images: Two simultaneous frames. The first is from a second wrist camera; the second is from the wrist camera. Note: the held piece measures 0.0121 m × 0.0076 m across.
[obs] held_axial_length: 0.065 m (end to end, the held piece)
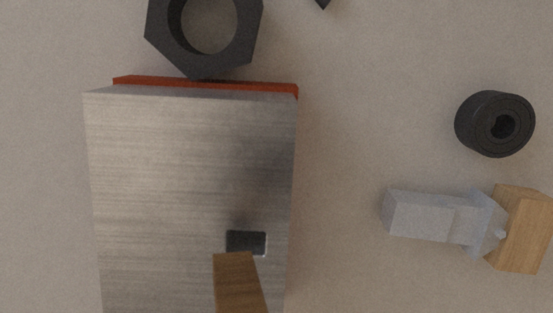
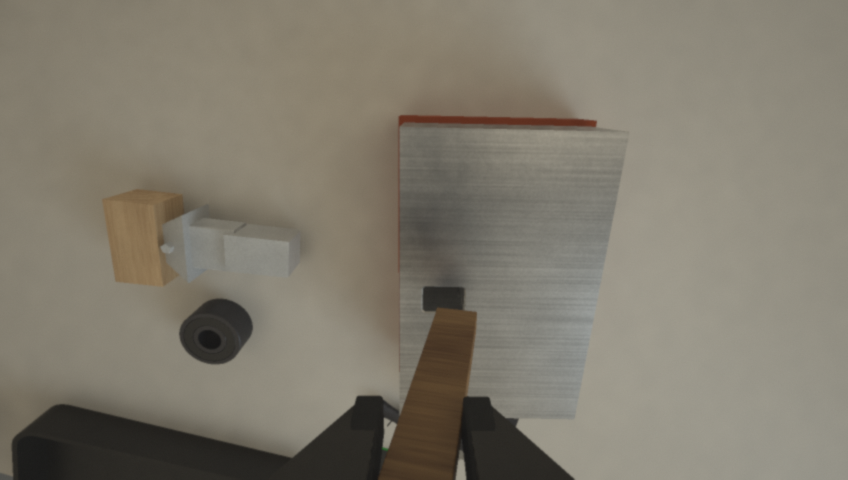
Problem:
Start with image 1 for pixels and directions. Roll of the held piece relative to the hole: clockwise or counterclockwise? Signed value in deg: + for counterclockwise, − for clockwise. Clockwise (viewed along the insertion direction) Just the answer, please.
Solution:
+1
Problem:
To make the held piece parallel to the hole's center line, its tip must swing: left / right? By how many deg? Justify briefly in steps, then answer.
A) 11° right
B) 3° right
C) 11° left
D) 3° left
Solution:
Tip at (232, 263)
20 mm back along its center line: (239, 306)
If it were straight, that would be at (224, 306)
The difference has a component of 15.2 px right
At about 3.85 px/mm, that's 15.2 / 3.85 = 3.9 mm
Its rear end leans asin(3.9 / 20) = 11° that way, so its tip points left
Final answer: A
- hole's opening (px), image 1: (245, 243)
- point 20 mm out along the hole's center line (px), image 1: (241, 278)
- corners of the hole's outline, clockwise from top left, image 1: (225, 230), (266, 232), (265, 256), (225, 254)
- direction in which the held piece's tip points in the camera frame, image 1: [-0.21, -0.29, 0.93]
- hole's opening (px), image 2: (443, 300)
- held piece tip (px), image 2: (456, 320)
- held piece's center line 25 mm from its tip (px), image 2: (443, 374)
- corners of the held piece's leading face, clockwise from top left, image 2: (436, 307), (477, 311), (475, 334), (436, 329)
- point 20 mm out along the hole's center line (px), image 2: (446, 334)
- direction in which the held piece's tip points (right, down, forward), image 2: [0.20, -0.32, 0.92]
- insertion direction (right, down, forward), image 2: [0.00, -0.33, 0.94]
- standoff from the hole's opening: 12.4 mm
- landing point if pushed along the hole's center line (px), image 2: (453, 300)
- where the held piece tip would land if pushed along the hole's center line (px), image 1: (235, 242)
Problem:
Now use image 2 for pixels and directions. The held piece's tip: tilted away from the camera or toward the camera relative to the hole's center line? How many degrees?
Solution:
2° away
